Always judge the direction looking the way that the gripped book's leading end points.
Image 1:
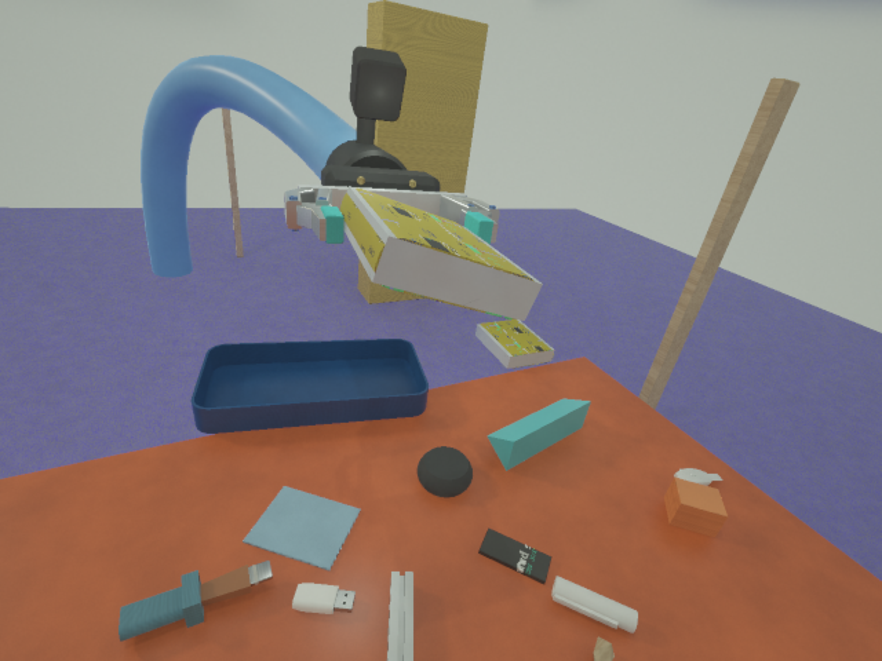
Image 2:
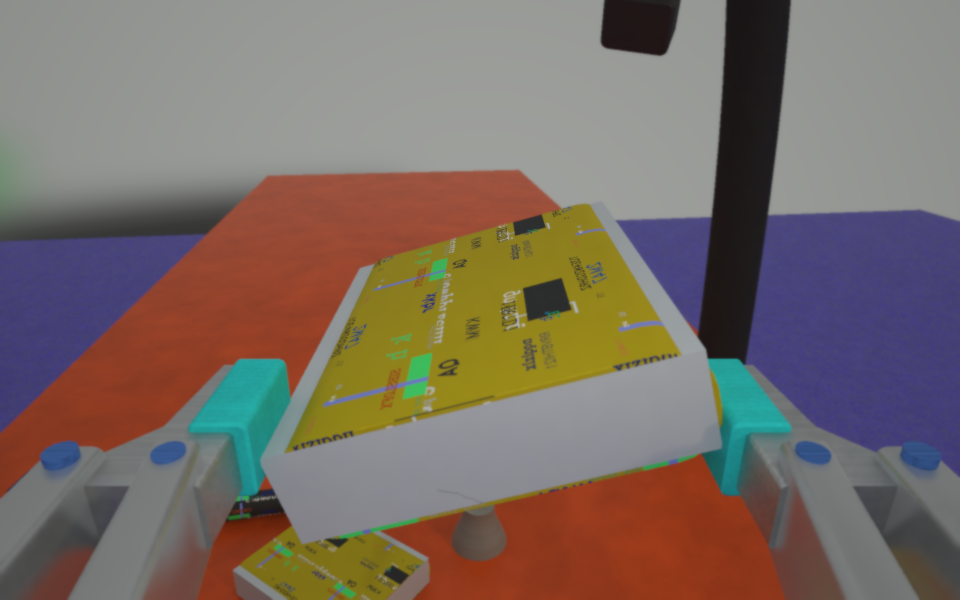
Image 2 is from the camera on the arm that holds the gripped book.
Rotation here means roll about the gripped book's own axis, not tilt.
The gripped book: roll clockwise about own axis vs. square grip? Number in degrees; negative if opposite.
-16.2

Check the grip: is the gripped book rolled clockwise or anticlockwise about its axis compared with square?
anticlockwise
